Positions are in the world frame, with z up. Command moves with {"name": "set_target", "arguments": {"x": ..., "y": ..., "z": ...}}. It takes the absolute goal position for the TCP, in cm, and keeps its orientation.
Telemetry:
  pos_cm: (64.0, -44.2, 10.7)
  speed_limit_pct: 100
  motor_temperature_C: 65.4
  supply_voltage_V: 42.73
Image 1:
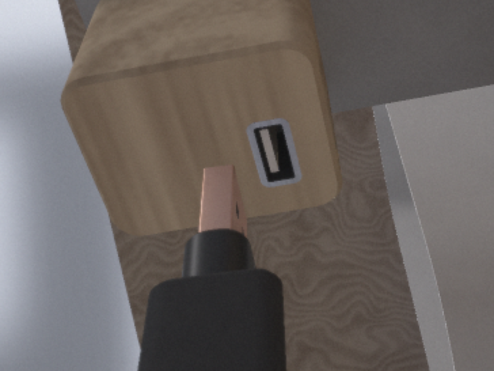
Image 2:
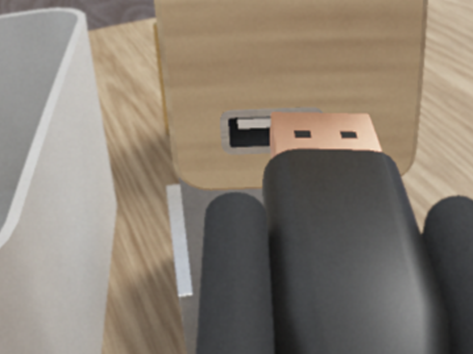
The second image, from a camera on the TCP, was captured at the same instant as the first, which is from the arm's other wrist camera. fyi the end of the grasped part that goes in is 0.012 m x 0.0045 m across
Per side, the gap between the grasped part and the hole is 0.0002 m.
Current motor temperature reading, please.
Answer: 65.4 C

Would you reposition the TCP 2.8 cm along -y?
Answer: {"name": "set_target", "arguments": {"x": 64.0, "y": -47.0, "z": 10.7}}
